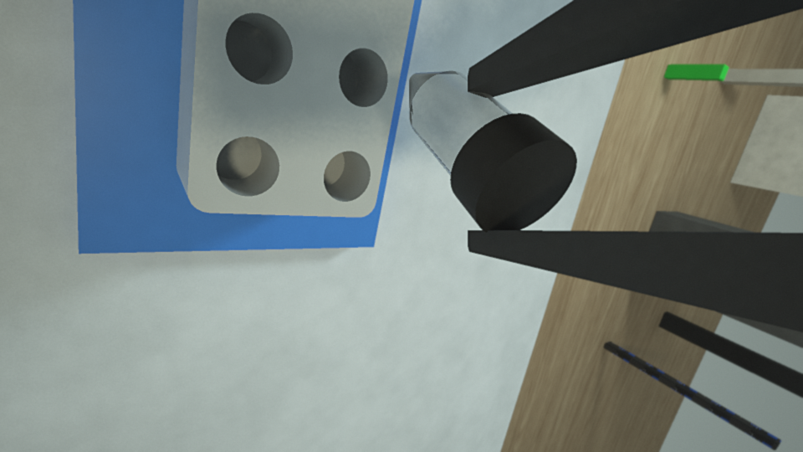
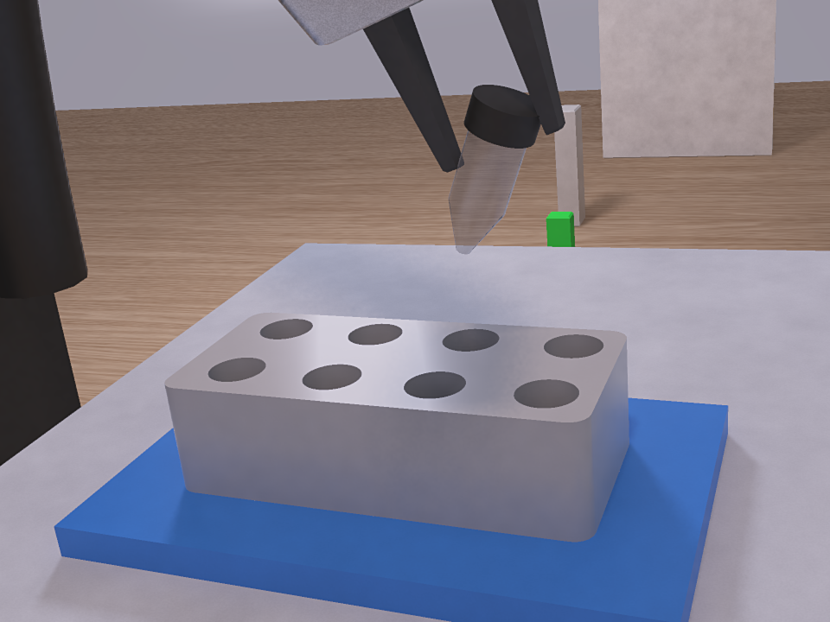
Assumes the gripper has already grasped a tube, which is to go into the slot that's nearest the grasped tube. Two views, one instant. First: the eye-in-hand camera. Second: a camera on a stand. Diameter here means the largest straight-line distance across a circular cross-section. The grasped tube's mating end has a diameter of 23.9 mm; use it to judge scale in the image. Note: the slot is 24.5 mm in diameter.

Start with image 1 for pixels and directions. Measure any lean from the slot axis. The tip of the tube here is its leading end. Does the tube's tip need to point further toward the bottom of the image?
Yes
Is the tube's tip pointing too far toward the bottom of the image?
No
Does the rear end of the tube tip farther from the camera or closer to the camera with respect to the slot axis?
Closer
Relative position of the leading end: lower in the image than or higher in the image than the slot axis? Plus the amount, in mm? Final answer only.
Higher, 0.1 mm
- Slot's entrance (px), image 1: (364, 78)
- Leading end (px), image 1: (416, 81)
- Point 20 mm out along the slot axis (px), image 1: (387, 79)
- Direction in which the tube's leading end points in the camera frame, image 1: [-0.38, -0.66, 0.65]
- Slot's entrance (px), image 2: (470, 339)
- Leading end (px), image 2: (462, 250)
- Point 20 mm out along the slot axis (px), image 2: (467, 296)
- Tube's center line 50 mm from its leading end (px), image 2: (496, 141)
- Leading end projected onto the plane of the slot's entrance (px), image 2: (470, 340)
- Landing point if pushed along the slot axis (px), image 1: (364, 78)
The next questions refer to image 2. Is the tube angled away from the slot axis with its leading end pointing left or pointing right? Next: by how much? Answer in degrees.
Left, 19.3°
